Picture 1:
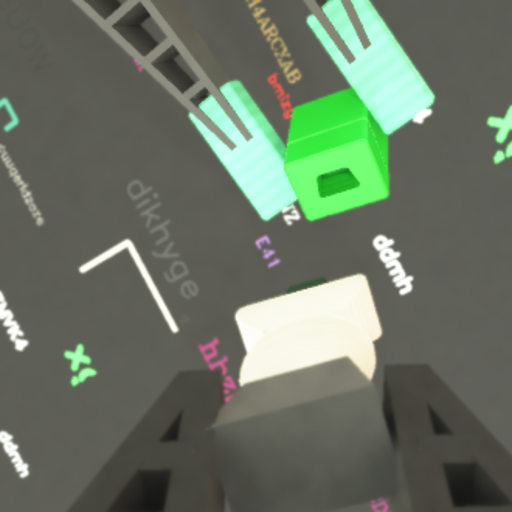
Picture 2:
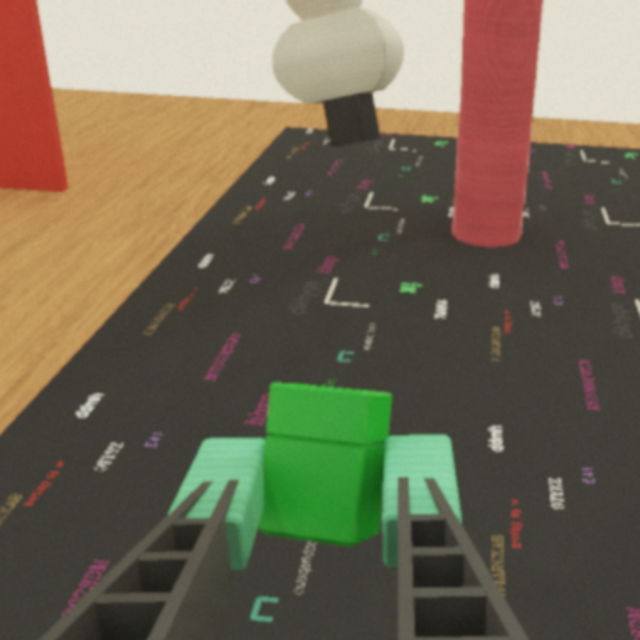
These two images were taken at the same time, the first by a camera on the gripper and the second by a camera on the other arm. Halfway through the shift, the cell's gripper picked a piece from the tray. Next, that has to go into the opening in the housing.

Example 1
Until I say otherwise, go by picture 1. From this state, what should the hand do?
Swing the piece's tail end 21 deg to the far side, pivoting on its tip. Turn it 4 deg counterclockwise, as seen from its tail end. Move the piece 3 mm right and 3 mm to the far side. Then push it straight in.
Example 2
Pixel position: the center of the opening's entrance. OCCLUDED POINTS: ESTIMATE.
(336,181)
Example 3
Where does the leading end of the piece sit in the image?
(309,295)
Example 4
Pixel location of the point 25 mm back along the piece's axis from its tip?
(307,357)
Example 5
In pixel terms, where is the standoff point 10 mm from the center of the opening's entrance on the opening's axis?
(334,211)
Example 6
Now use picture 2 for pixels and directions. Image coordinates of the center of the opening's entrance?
(332,388)
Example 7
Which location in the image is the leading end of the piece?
(353,143)
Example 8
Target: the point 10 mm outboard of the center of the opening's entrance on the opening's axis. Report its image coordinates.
(338,326)
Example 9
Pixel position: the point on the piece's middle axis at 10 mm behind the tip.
(341,74)
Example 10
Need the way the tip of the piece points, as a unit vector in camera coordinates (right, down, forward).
[0.16, 0.94, 0.30]
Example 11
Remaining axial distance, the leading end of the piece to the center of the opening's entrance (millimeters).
38 mm
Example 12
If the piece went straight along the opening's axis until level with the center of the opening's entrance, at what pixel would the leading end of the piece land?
(331,388)
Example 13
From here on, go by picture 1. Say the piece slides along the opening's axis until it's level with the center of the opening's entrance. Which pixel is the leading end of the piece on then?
(322,166)
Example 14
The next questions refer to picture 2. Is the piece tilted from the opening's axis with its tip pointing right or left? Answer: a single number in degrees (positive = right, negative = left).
16
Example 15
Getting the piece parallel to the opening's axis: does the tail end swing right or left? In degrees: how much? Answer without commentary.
16 deg right
